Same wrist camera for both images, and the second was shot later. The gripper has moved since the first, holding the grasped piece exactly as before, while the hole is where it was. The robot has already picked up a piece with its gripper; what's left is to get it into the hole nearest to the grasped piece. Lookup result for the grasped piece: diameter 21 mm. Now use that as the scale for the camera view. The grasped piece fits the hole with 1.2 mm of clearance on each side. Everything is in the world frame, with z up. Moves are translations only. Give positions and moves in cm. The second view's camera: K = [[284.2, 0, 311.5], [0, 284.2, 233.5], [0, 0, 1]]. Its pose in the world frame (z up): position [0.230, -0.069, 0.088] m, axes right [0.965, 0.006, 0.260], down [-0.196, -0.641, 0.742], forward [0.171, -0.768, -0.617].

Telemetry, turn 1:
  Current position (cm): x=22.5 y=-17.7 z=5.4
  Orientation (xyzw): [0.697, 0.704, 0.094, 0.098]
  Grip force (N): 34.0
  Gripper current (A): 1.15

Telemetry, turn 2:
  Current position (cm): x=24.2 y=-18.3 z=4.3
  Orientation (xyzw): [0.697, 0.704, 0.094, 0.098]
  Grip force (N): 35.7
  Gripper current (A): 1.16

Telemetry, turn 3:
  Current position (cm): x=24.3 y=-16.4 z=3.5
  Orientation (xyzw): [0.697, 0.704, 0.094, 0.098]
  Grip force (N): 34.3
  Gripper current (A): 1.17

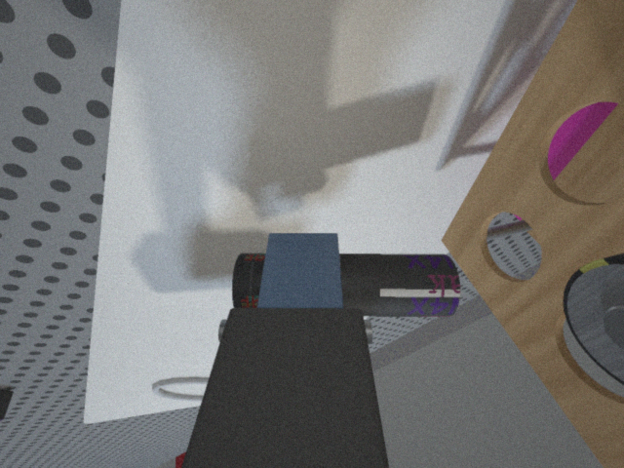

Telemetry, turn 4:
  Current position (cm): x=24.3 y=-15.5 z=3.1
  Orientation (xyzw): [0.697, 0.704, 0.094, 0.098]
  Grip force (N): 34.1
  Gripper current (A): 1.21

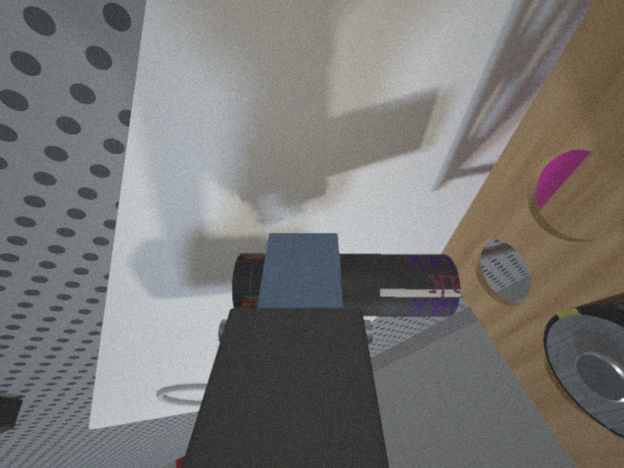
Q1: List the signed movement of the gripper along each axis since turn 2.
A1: x=0.1 y=2.8 z=-1.2

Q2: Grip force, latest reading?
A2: 34.1 N

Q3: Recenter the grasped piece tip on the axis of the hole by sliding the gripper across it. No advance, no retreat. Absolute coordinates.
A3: x=24.3 y=-15.4 z=3.2

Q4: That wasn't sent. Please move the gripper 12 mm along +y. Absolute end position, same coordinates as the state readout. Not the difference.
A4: x=24.3 y=-14.3 z=3.1
